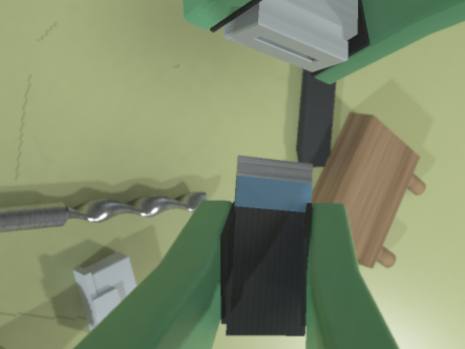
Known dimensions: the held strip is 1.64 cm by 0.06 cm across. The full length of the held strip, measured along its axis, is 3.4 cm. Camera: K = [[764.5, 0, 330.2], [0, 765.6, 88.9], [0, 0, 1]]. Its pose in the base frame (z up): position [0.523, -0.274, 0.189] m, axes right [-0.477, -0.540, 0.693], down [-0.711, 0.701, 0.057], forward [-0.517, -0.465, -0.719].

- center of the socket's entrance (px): [287, 50]
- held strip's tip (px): [276, 159]
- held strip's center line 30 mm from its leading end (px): [267, 314]
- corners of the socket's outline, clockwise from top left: [254, 39], [260, 37], [317, 60], [312, 62]
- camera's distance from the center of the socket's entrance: 16.9 cm
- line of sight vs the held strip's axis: 81°
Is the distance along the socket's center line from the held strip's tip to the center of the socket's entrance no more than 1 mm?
no
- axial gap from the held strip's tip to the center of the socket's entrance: 26.2 mm
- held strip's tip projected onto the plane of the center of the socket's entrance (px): [281, 40]
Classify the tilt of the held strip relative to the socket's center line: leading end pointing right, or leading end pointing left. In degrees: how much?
0°
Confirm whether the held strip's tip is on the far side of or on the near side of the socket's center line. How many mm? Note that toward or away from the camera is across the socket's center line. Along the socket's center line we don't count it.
near side, 5.2 mm
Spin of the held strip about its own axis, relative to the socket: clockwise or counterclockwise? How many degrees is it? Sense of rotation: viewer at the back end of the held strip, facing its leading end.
counterclockwise, 18°
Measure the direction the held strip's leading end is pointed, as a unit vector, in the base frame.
[0.54, -0.81, -0.21]
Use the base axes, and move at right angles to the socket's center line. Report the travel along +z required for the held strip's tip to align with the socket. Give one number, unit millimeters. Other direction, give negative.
-2.9
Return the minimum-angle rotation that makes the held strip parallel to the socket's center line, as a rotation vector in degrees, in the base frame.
[3, 3, -3]
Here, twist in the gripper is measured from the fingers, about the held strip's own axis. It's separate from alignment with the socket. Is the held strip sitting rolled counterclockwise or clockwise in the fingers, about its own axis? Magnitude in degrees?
clockwise, 28°
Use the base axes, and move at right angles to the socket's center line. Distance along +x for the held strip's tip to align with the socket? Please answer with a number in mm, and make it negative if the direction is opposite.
-4.2
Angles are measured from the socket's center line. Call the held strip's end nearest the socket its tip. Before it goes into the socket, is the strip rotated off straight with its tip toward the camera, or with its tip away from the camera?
It's rotated with its tip toward the camera.
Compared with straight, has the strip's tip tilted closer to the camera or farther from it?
Closer to the camera.
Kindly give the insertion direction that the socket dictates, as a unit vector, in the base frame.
[0.48, -0.83, -0.28]
